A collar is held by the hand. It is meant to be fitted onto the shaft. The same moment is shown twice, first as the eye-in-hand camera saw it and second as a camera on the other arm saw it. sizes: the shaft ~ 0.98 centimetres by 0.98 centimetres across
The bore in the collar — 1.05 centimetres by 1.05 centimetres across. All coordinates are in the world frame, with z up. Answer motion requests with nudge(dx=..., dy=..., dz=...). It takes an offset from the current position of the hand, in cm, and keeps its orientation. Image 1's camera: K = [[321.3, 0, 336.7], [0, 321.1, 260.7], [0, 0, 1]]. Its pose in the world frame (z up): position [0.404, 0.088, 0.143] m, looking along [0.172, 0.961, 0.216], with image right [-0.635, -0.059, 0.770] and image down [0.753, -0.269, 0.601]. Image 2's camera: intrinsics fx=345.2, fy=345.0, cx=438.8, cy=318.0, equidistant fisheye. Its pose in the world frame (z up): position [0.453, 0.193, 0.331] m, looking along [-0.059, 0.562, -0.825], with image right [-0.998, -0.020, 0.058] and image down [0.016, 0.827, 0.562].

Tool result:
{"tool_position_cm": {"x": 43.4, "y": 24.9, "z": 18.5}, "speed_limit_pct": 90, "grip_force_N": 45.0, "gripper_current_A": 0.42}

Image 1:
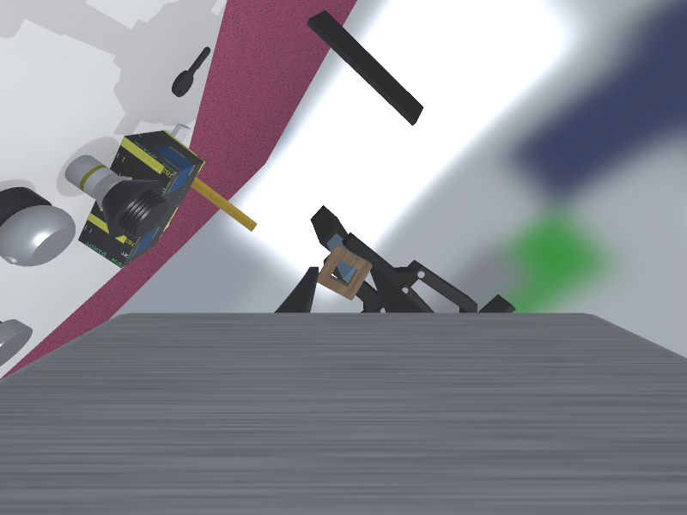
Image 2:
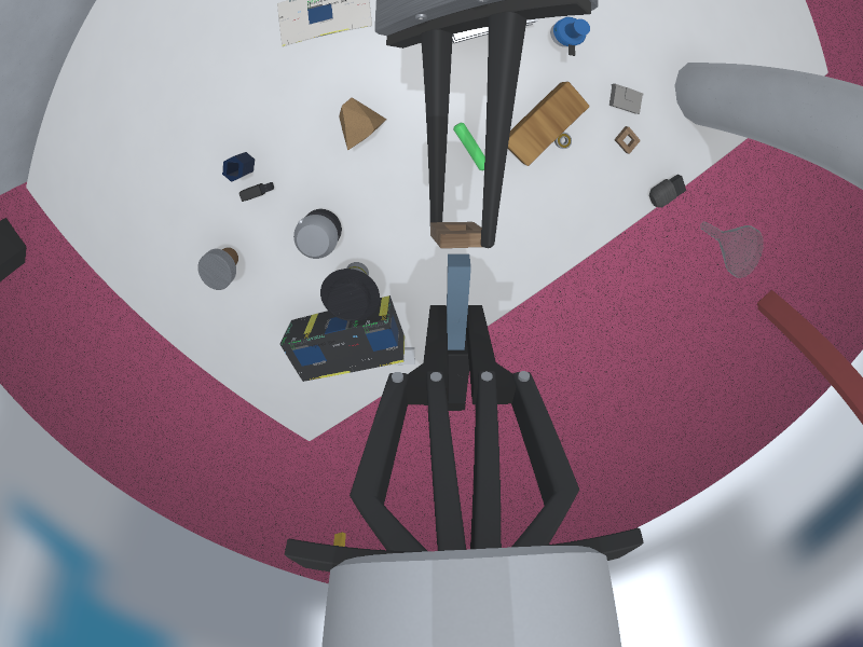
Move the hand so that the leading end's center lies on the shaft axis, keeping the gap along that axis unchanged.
nudge(dx=0.0, dy=0.2, dz=1.0)
